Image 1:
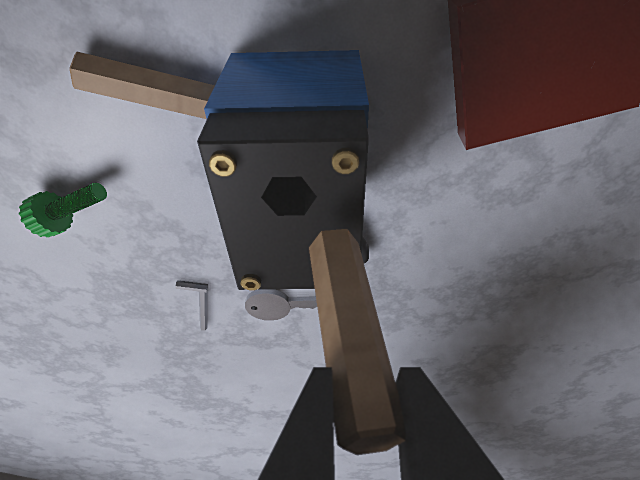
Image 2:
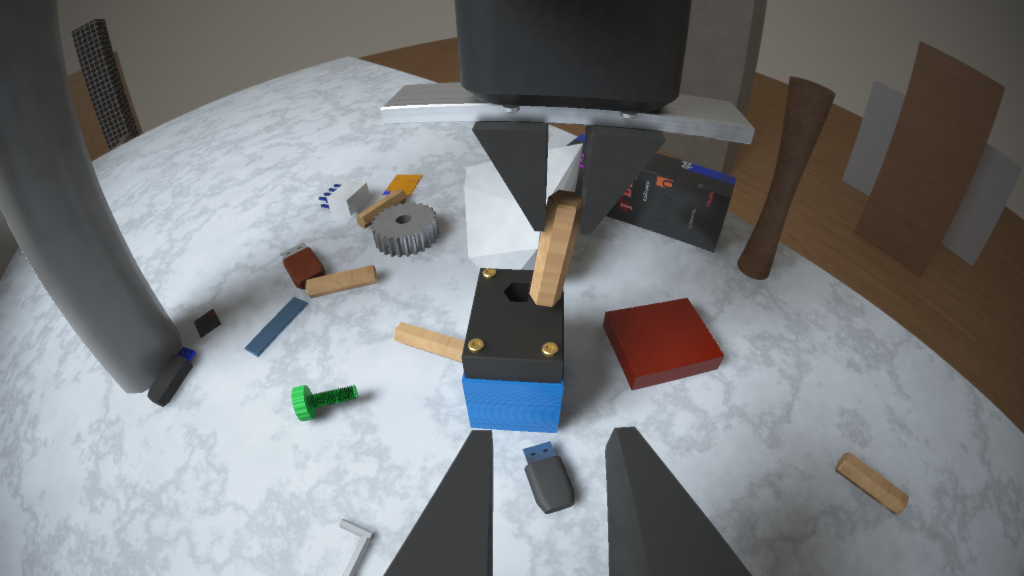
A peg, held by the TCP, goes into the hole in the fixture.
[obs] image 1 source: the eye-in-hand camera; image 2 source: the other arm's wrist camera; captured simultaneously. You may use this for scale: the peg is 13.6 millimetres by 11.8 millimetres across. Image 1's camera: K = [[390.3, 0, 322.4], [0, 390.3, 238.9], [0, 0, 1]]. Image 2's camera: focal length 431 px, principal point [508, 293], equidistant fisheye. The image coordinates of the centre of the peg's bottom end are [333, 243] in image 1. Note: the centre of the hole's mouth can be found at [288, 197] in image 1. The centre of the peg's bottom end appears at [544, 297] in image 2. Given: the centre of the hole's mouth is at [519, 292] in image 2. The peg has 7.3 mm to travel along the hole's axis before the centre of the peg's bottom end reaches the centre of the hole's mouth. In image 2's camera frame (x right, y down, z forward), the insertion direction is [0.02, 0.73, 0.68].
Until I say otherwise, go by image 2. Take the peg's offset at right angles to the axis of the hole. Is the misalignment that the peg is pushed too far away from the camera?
No
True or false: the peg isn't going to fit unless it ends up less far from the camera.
False
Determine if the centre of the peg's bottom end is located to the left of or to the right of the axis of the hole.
Right
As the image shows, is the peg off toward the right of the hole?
Yes
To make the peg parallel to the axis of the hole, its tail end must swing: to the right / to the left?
Left
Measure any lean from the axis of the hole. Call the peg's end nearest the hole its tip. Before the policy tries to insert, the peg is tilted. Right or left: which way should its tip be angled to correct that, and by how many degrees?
Right, 7 degrees
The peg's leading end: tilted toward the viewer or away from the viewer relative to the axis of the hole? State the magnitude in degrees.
2 degrees away
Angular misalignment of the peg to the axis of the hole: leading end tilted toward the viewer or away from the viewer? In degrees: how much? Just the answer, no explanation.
2 degrees away
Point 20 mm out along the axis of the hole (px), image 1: [283, 250]
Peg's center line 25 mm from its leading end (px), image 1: [349, 321]
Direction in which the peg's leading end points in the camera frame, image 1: [-0.13, -0.71, 0.69]
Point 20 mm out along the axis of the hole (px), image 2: [519, 258]
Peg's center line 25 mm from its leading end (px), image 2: [554, 253]
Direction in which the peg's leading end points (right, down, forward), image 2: [-0.10, 0.69, 0.71]
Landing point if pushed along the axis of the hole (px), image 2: [544, 309]
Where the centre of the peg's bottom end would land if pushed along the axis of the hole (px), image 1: [332, 225]
